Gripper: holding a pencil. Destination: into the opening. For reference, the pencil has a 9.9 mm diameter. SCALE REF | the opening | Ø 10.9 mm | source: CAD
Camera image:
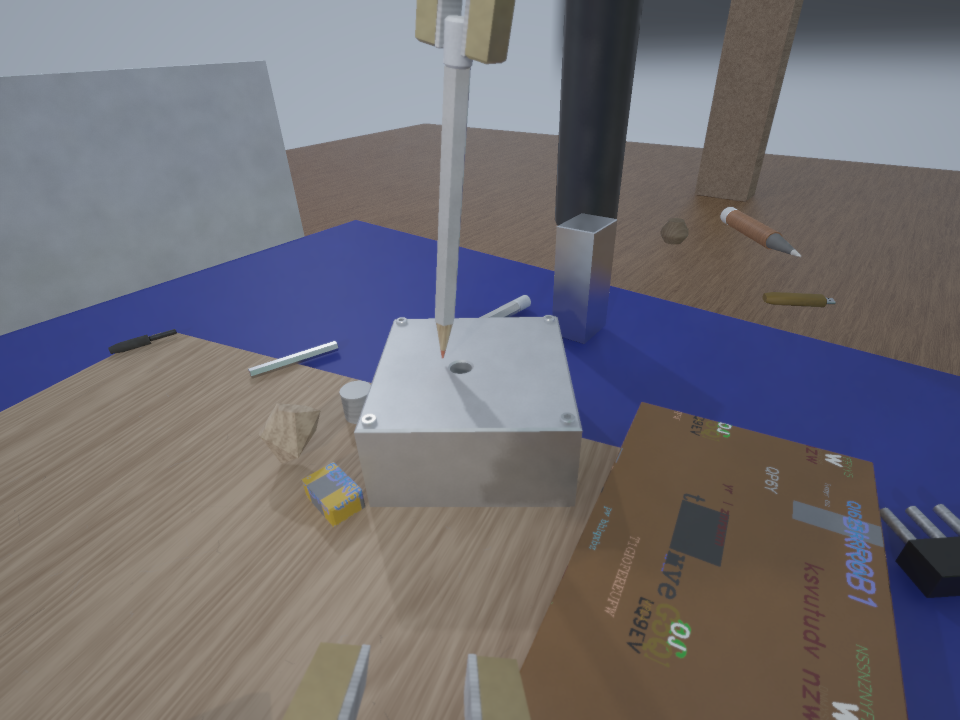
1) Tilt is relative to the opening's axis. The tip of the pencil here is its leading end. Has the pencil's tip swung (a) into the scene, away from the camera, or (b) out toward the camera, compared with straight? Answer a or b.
a

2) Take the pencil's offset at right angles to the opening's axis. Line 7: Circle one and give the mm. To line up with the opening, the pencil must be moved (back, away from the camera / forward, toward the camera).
Forward, toward the camera, 4.5 mm

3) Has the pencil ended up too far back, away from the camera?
Yes

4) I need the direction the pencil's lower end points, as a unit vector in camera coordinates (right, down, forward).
[-0.09, 0.77, 0.63]

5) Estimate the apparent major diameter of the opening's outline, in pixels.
22 px

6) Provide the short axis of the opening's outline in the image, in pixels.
12 px

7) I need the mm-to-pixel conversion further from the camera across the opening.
1.1

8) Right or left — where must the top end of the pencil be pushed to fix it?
It must be pushed to the left.

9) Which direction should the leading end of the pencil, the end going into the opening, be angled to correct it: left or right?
right

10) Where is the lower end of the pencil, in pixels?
[442, 358]

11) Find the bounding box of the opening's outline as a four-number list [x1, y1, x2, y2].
[449, 360, 471, 372]

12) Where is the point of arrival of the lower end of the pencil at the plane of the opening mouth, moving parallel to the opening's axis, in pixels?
[443, 363]

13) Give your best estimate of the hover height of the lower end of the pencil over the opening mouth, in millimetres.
2.9 mm

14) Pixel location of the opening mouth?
[460, 366]
